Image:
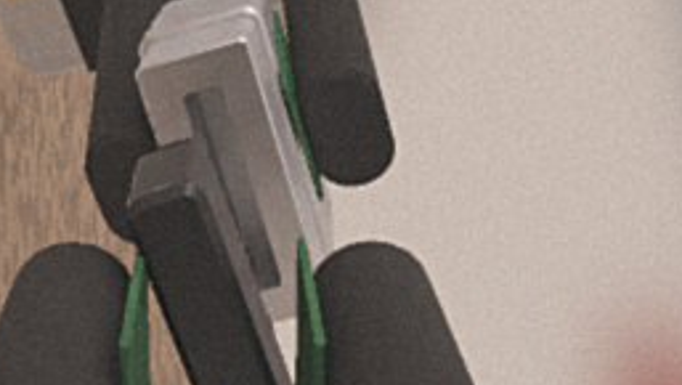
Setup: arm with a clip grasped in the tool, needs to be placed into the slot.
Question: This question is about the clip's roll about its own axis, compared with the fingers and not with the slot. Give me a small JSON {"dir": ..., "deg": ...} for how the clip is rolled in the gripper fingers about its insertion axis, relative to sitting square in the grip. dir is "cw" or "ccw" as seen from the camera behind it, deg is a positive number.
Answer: {"dir": "ccw", "deg": 19}

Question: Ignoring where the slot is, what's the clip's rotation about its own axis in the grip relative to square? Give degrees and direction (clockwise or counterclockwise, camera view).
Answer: 19° counterclockwise

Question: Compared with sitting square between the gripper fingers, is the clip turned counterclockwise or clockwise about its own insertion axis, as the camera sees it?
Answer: Counterclockwise

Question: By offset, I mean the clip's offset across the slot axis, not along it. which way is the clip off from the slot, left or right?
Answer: left

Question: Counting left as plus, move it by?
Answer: -0.7 mm

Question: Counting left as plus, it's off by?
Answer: 0.7 mm

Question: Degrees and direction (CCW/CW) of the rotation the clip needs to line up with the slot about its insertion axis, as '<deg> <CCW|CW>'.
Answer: 2 CW

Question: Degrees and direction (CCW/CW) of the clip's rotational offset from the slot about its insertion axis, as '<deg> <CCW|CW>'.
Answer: 2 CCW

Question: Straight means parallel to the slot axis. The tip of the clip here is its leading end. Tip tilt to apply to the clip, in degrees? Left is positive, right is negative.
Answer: -3°

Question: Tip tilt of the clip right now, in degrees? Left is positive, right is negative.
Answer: +3°

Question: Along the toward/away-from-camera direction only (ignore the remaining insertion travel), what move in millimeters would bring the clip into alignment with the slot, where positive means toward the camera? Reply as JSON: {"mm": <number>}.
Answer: {"mm": -1.9}
